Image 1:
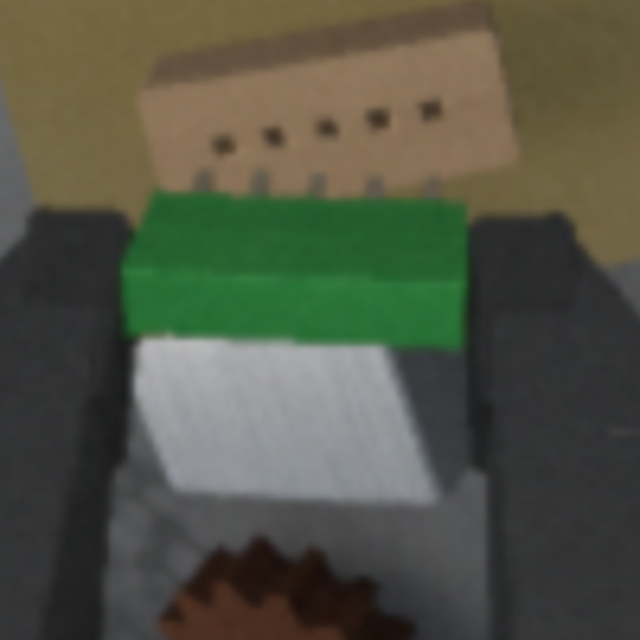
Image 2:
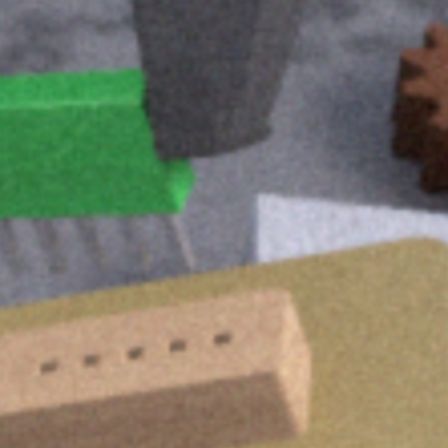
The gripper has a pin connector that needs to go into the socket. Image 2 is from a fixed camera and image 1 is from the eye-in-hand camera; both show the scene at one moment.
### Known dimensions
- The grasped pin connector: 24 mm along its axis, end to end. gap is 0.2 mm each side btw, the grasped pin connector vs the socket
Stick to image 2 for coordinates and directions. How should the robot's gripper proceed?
Roll the pin connector 11.8° anticlockwise, as seen from its rear end. Then slide it straight in.
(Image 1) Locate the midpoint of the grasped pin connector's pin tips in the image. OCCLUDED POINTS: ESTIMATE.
(319, 180)
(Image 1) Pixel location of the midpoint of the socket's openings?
(327, 130)
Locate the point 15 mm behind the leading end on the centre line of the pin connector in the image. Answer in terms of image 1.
(303, 258)
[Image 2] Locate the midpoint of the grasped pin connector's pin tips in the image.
(101, 269)
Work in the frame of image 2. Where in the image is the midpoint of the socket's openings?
(133, 351)
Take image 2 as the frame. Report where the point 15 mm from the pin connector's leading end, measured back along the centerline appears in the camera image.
(61, 158)
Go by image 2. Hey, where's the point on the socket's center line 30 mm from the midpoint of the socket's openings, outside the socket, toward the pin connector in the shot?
(45, 132)
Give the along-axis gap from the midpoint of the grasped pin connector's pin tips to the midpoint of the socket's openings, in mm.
11
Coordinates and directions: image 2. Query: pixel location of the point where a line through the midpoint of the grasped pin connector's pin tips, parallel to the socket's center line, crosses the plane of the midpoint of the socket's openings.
(134, 351)
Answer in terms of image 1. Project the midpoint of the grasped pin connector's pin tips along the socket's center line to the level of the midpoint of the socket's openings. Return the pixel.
(326, 130)
